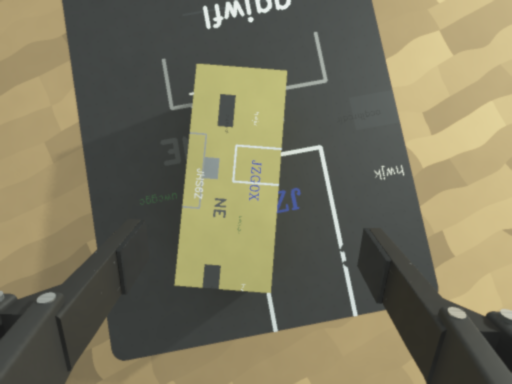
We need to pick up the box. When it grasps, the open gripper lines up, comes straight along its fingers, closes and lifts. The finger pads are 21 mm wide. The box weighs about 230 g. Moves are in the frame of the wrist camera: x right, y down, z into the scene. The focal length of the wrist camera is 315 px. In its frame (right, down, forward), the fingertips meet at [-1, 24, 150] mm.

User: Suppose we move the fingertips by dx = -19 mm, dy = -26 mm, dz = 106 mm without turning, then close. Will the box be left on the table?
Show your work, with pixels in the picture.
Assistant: Open fingertips: [169, 187] and [293, 192]
Their height above the table: 65 mm
Way in: clear.
The fingers overlap it by 8 mm from their tips.
Width at the pads: 75 mm
Once gripped, the pads press on it head-on.
Weight: about 230 g
Center of mass: [235, 180]
The pads can hold that.
Answer: No
